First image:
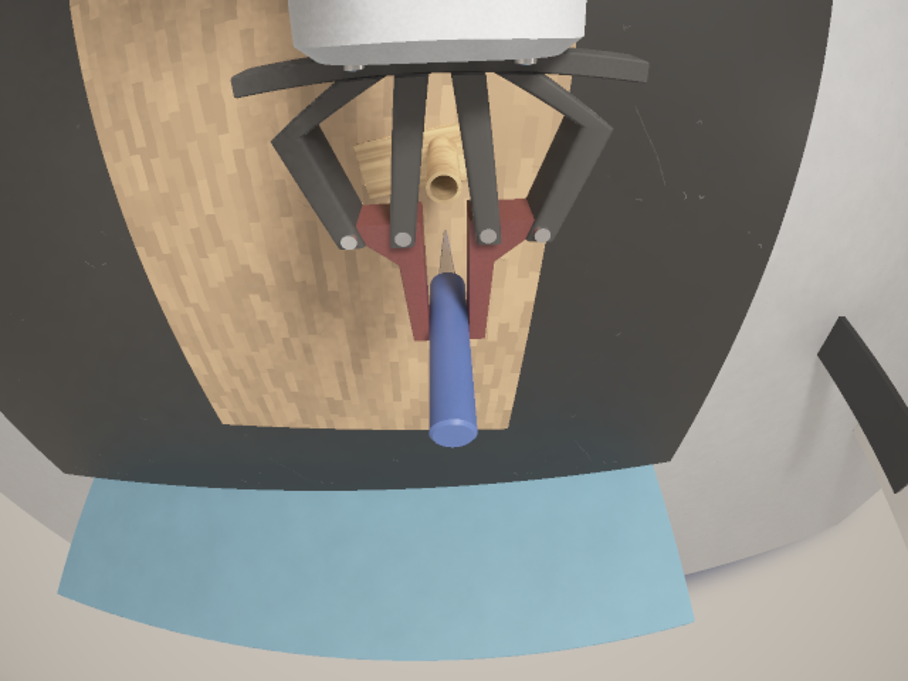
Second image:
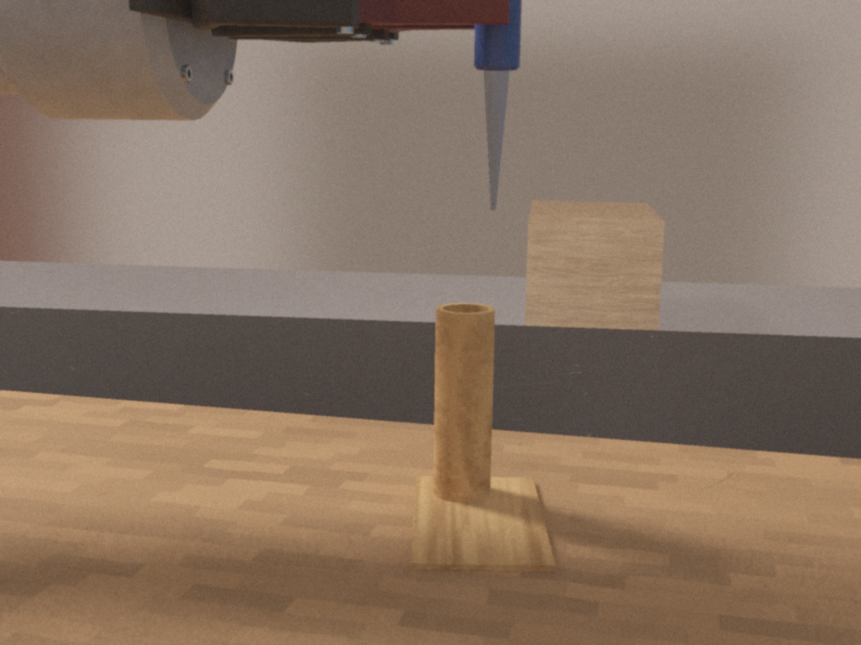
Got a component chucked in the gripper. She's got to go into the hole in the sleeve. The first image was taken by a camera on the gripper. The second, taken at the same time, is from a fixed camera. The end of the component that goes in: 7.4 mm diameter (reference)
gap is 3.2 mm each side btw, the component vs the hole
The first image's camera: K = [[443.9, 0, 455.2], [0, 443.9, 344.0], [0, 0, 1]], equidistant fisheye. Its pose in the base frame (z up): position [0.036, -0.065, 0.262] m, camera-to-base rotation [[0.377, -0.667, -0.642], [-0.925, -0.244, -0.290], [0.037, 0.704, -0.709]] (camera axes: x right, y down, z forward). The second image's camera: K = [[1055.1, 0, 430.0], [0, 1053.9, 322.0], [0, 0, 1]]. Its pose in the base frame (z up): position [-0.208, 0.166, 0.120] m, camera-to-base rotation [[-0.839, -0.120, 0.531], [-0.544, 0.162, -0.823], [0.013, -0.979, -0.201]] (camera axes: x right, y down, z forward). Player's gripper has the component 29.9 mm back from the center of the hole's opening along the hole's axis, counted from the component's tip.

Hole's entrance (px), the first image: (443, 187)
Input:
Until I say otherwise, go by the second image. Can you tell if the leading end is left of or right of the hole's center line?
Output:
Right
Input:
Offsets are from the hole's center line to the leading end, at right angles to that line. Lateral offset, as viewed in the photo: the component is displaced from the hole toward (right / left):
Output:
Right
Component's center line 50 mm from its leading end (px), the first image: (448, 302)
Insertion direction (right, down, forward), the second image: [-0.01, 0.98, 0.20]
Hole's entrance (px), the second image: (465, 308)
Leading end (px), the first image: (445, 231)
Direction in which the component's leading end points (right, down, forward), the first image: [-0.04, -0.70, 0.71]
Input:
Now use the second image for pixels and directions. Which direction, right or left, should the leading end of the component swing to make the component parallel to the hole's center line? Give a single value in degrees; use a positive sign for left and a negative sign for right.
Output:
0
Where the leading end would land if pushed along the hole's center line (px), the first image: (444, 201)
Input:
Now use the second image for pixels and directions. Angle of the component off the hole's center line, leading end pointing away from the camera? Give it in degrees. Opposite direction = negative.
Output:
0
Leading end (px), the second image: (493, 209)
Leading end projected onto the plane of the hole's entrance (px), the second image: (490, 309)
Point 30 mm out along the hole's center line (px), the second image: (467, 208)
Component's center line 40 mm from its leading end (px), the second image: (496, 69)
